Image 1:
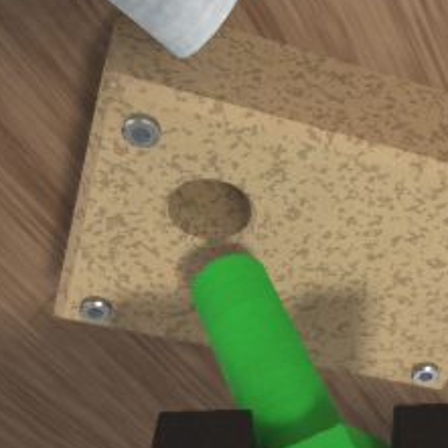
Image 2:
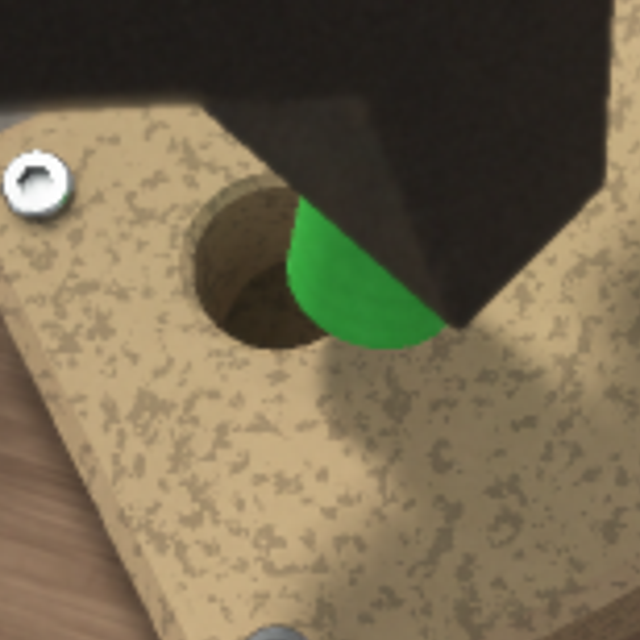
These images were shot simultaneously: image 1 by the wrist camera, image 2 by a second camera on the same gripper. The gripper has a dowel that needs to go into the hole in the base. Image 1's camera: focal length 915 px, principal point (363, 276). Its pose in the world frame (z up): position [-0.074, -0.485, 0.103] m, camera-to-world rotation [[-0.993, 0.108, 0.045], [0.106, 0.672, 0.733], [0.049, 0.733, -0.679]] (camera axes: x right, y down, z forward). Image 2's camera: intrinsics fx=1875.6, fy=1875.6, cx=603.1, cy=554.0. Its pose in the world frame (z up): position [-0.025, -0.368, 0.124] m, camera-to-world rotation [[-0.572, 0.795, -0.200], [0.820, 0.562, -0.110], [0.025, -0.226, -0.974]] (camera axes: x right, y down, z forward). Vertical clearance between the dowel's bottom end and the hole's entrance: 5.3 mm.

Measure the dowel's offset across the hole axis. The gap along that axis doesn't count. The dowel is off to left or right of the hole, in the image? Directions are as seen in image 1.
Right

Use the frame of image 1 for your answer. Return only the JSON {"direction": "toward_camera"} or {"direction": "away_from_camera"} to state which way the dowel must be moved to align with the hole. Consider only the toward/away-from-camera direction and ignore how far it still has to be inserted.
{"direction": "toward_camera"}

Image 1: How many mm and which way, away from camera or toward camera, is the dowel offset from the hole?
6.5 mm away from the camera.

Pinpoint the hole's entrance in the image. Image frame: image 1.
(209, 214)

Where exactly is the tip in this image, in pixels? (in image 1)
(227, 280)

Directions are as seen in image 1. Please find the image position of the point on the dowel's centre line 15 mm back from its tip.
(266, 366)

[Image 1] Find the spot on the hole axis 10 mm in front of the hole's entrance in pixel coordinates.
(204, 271)

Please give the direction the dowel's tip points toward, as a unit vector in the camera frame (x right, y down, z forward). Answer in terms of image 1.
[-0.41, -0.67, 0.62]

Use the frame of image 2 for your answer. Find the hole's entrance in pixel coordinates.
(278, 263)

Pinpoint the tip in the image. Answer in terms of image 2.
(374, 281)

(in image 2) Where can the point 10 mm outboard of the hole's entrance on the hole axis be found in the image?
(252, 195)

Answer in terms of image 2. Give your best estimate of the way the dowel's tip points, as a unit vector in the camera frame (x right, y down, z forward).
[-0.26, 0.47, 0.84]

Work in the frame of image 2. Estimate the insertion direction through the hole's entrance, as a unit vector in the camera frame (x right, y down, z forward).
[-0.02, 0.23, 0.97]

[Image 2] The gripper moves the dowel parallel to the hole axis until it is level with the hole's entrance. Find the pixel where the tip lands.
(382, 314)

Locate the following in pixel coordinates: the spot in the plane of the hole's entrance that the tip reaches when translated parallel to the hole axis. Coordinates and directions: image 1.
(229, 251)
